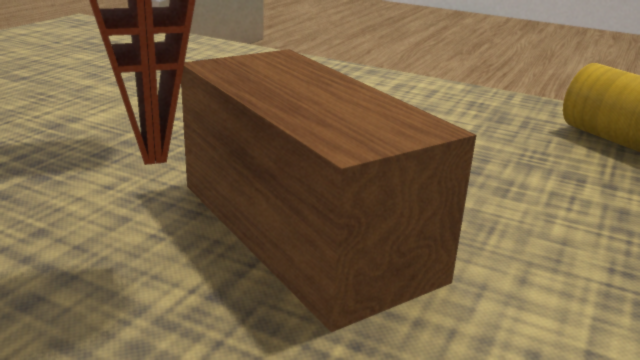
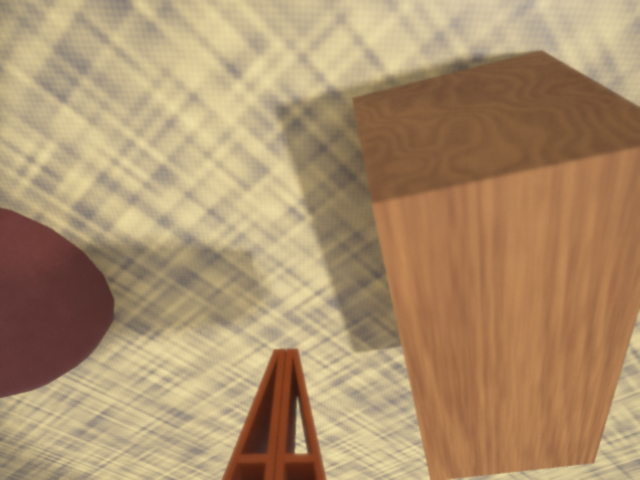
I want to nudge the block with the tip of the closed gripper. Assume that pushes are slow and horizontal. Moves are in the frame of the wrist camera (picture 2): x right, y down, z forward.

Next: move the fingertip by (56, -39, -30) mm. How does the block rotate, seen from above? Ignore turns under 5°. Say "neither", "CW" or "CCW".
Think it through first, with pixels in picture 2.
The push goes from (288, 370) to (600, 197).
In picture 2, it goes mostly right.
The center of mass is at (479, 290). Projected to the push's height, it's at (500, 337).
The push's line passes above the center of mass.
Pushing right, above the center of mass, turns it clockwise.
Answer: CW

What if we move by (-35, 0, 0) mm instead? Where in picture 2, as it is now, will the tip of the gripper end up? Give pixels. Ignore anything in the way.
(142, 370)

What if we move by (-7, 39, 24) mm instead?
(270, 476)

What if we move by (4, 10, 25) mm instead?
(308, 376)

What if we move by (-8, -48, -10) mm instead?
(246, 165)

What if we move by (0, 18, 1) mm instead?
(289, 440)

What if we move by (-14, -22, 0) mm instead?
(230, 279)

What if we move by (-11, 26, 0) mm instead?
(243, 477)
